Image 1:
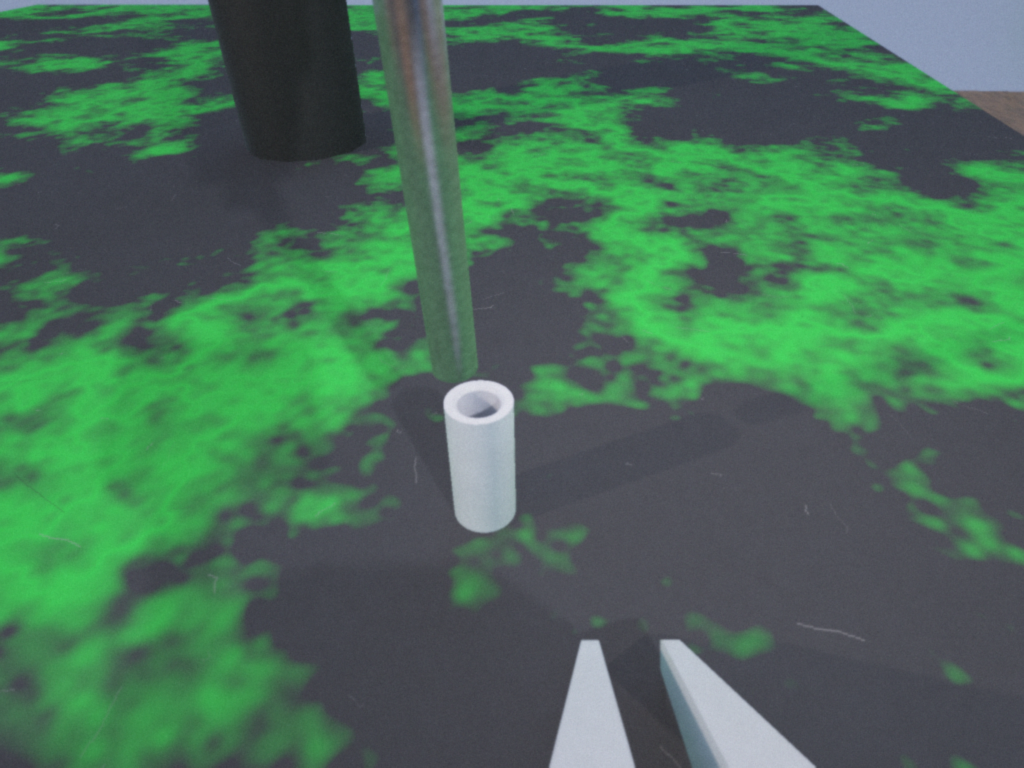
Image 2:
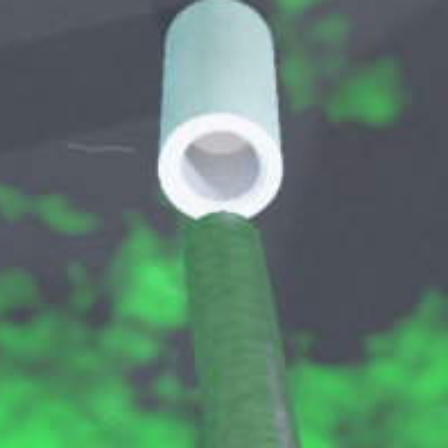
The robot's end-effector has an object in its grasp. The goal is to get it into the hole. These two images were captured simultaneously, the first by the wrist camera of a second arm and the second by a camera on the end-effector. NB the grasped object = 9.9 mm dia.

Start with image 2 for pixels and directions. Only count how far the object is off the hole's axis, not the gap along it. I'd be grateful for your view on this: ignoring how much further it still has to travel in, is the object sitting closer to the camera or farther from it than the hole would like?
farther
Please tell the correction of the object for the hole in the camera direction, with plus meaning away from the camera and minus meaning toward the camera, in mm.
-4.7 mm
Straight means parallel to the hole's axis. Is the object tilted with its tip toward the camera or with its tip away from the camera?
It's tilted 2° with its tip toward the camera.
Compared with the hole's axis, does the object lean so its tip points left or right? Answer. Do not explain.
Left
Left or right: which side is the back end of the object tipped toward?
Right
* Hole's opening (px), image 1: (478, 401)
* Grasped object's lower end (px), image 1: (454, 367)
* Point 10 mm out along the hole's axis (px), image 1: (476, 365)
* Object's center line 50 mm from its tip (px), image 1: (424, 135)
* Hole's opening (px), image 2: (220, 169)
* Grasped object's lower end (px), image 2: (221, 244)
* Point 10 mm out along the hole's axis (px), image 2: (220, 210)
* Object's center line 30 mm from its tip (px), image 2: (246, 401)
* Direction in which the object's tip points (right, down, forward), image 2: [-0.14, -0.66, 0.73]
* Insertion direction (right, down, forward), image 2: [-0.06, -0.64, 0.77]
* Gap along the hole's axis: 10.3 mm
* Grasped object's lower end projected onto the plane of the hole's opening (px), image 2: (220, 202)
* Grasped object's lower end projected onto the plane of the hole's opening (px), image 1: (458, 404)
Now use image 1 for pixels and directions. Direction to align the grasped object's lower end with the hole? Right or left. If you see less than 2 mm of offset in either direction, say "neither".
Right
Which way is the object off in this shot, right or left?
It's off to the left.
